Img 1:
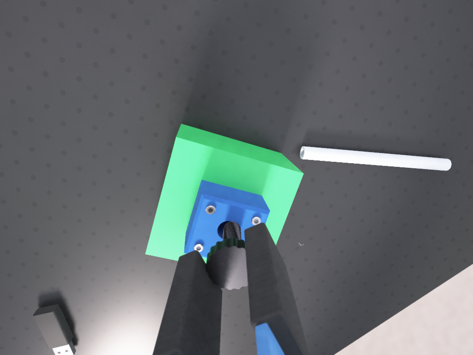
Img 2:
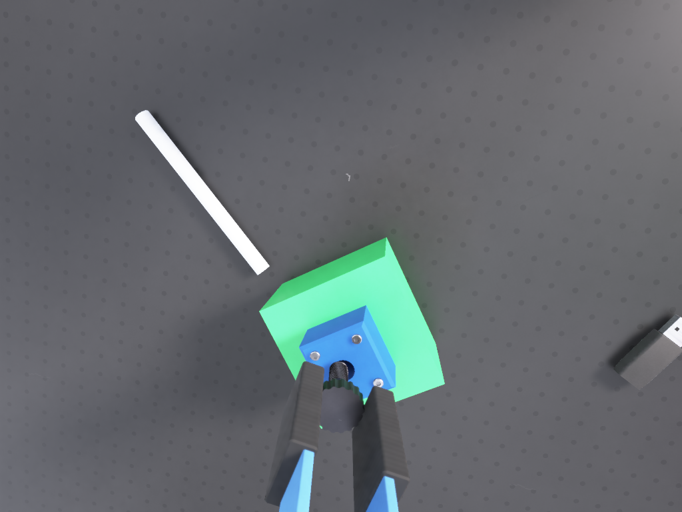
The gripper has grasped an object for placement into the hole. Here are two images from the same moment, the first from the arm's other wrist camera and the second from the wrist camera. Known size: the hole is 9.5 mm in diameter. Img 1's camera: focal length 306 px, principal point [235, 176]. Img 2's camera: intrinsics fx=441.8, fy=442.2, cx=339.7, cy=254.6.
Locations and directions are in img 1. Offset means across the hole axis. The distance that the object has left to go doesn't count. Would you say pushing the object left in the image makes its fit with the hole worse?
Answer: No

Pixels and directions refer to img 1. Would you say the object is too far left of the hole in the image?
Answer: No

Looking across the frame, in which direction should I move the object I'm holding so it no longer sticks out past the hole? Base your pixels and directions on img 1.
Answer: To the left.

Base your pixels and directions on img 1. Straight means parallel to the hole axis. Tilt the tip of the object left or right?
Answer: Left

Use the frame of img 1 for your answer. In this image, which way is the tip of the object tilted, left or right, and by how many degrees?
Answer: Right, 6 degrees

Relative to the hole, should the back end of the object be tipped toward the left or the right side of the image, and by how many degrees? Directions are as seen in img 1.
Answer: Toward the right side, 6 degrees

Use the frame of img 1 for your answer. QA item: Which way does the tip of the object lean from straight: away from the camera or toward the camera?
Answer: The tip leans 2° toward the camera.

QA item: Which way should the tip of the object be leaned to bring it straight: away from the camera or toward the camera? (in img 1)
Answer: The tip should be leaned 2° away from the camera.

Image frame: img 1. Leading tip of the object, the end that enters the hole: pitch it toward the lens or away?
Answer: Away
